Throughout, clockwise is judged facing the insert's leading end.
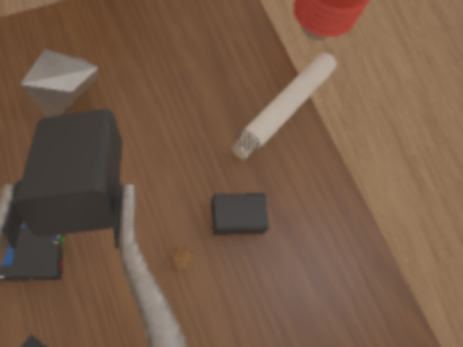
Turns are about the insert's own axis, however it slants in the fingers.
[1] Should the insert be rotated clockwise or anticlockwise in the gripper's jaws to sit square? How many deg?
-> Anticlockwise, 11°
